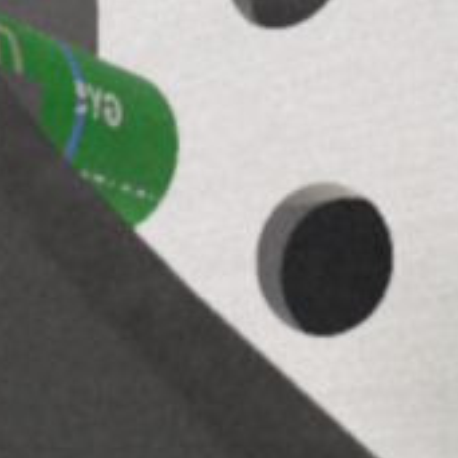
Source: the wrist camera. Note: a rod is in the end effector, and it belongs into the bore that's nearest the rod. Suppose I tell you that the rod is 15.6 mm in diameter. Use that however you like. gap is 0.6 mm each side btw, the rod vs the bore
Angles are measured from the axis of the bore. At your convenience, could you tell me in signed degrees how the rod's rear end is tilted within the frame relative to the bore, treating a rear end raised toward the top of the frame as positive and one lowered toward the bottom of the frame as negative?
-6°
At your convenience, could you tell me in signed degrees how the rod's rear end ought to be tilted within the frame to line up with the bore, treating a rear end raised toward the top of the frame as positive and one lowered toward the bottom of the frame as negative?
+6°
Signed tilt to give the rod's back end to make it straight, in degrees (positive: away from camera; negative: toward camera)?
+3°
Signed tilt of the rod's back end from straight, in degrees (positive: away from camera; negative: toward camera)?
-3°
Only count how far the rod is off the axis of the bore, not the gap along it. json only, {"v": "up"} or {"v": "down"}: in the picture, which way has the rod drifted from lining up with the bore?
{"v": "down"}
